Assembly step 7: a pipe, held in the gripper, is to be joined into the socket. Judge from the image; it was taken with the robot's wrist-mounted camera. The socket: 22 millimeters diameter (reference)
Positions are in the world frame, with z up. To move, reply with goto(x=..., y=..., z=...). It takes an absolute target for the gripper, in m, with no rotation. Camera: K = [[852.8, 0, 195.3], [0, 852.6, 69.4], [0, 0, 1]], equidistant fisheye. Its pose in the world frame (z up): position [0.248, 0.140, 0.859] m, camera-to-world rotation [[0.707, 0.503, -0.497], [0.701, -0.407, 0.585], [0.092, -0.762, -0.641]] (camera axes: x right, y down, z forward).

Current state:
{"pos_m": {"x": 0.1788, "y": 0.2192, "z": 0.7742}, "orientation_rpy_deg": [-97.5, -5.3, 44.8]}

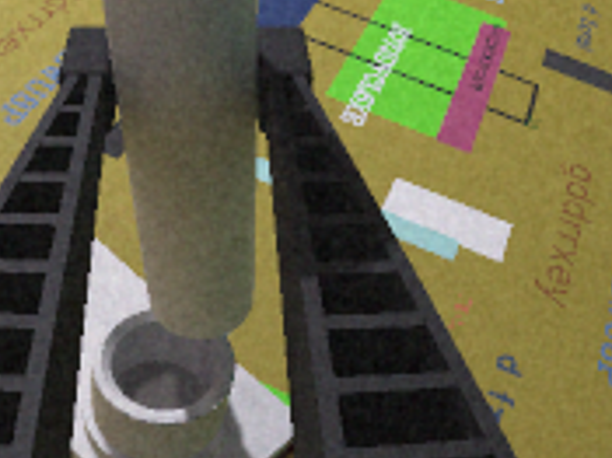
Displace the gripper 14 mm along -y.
goto(x=0.1788, y=0.2052, z=0.7742)
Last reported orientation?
[-97.5, -5.3, 44.8]
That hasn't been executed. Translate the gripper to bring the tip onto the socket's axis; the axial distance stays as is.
goto(x=0.1809, y=0.2074, z=0.7742)
